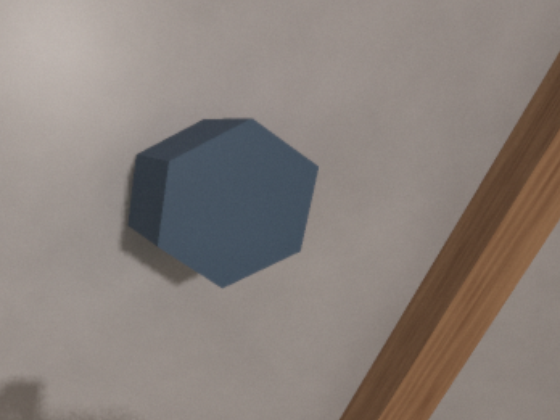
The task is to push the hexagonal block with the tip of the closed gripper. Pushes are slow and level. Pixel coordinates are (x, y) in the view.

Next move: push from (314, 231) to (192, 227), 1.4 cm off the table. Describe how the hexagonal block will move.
It slides, and turns clockwise by about 40° (seen from above).
